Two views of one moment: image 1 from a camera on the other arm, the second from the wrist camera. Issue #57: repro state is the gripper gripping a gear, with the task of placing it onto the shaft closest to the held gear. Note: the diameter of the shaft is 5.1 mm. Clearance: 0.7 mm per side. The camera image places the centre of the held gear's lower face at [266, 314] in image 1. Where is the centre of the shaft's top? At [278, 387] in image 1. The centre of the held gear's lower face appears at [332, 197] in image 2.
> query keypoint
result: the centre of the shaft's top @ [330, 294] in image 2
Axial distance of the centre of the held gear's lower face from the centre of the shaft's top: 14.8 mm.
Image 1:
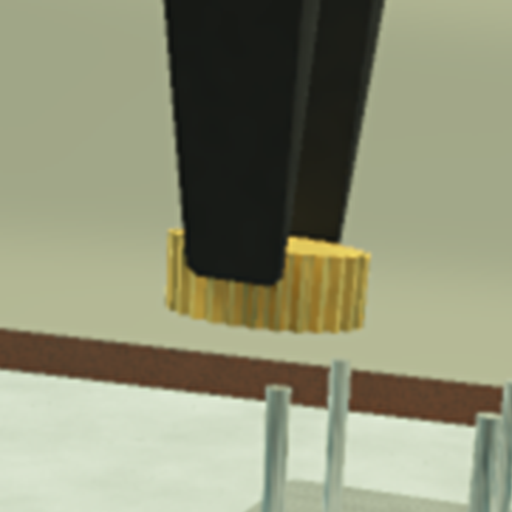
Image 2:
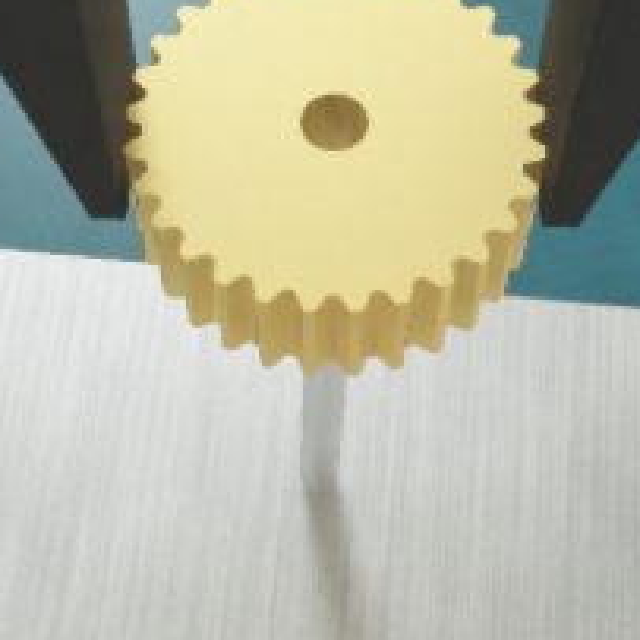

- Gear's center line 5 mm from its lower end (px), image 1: [268, 289]
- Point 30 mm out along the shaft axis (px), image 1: [284, 238]
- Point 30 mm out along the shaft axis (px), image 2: [341, 138]
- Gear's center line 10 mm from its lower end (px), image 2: [333, 145]
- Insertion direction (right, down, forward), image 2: [0.03, 0.49, 0.87]
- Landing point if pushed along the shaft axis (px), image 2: [328, 270]
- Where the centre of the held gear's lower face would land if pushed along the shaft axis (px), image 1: [264, 386]

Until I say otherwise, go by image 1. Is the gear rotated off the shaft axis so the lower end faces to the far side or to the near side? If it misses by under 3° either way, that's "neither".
neither
